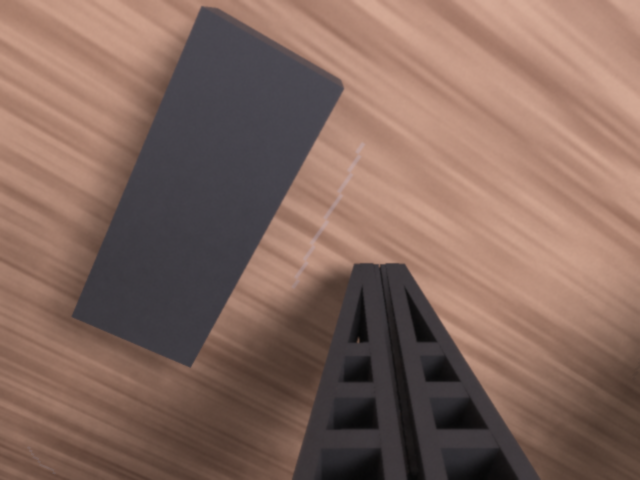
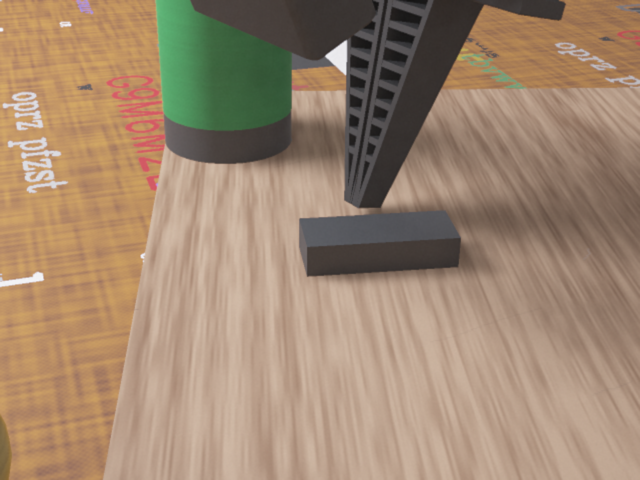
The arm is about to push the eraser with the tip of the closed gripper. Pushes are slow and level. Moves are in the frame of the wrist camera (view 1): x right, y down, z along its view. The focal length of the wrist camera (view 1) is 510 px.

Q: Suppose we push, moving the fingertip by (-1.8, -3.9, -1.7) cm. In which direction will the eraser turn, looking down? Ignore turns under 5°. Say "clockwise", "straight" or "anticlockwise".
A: anticlockwise

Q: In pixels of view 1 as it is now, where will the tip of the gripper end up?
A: (258, 23)

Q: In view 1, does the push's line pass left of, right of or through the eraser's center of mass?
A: Right of it
